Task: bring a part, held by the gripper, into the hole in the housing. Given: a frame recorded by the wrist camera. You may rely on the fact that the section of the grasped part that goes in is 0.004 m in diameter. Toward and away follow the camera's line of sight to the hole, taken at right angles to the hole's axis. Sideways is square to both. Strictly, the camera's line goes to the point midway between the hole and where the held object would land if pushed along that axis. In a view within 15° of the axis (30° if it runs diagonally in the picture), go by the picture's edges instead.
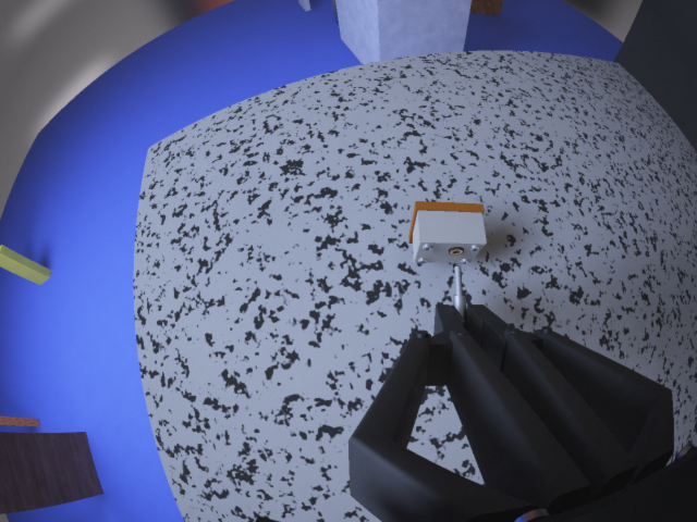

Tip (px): [457, 266]
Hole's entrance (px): [456, 252]
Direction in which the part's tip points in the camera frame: [0.06, -0.93, 0.35]
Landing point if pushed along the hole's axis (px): [456, 252]
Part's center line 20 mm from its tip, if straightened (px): [459, 300]
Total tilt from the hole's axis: 1°
